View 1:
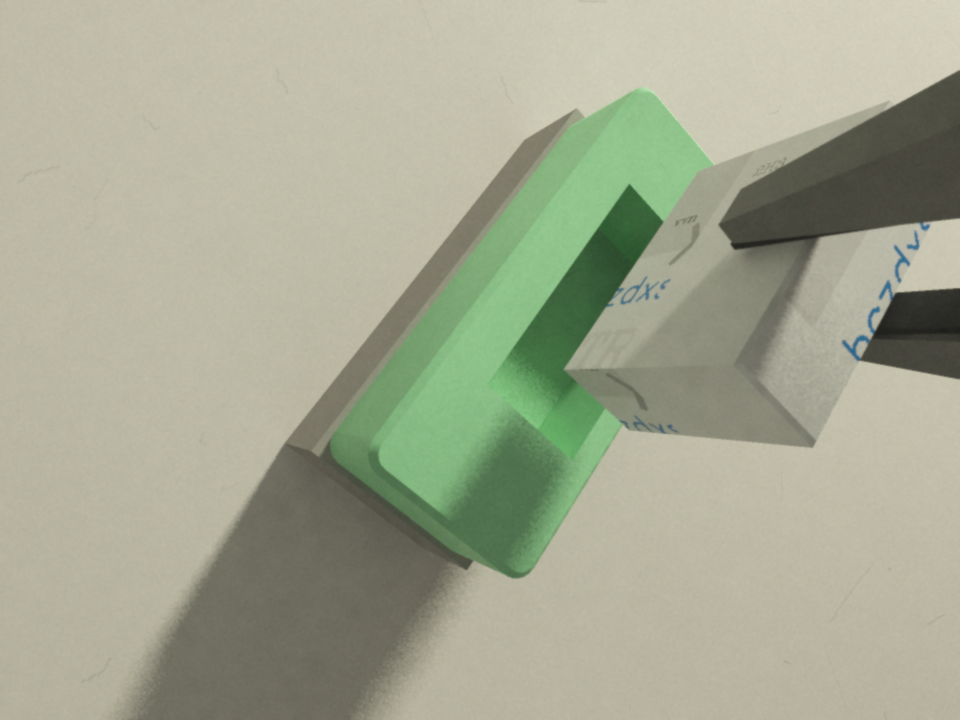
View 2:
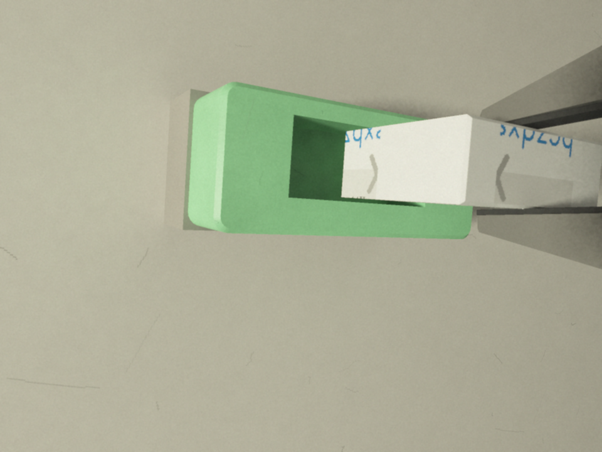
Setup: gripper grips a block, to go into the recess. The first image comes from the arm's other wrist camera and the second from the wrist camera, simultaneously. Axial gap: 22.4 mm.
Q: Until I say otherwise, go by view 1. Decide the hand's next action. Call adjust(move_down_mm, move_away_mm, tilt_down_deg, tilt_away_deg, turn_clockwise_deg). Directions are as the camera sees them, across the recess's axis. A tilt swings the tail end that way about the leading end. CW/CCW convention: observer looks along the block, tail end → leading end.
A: adjust(2.2, 1.7, 0, 1, 0)
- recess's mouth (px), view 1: [601, 317]
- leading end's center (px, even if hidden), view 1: [662, 296]
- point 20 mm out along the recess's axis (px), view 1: [662, 308]
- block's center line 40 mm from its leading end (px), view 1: [846, 267]
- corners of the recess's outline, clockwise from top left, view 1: [629, 183], [699, 260], [572, 460], [487, 384]
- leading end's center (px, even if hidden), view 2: [409, 172]
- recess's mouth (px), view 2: [365, 165]
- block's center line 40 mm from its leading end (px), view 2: [534, 170]
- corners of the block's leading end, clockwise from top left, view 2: [346, 134], [467, 153], [462, 203], [342, 194]
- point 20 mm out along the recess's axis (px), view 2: [405, 163]
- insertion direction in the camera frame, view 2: [-0.49, -0.07, 0.87]
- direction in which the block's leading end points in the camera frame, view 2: [-0.51, -0.08, 0.86]
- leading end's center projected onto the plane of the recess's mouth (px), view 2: [364, 173]
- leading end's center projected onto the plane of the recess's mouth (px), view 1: [593, 308]
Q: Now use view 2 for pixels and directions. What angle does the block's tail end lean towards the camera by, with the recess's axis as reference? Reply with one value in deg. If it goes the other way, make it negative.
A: -1
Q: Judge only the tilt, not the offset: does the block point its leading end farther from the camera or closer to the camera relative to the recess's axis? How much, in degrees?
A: closer, 1 degree
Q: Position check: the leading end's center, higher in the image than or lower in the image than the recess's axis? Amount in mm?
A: lower, 2.8 mm
